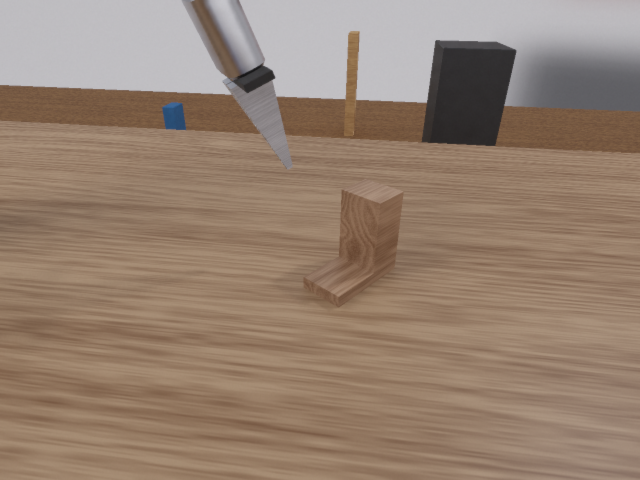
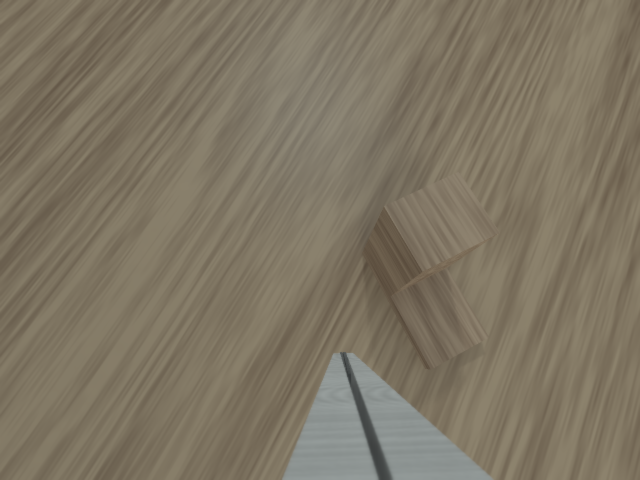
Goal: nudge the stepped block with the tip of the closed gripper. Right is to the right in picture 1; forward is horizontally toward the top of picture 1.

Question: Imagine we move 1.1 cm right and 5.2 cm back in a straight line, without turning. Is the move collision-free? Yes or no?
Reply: Yes
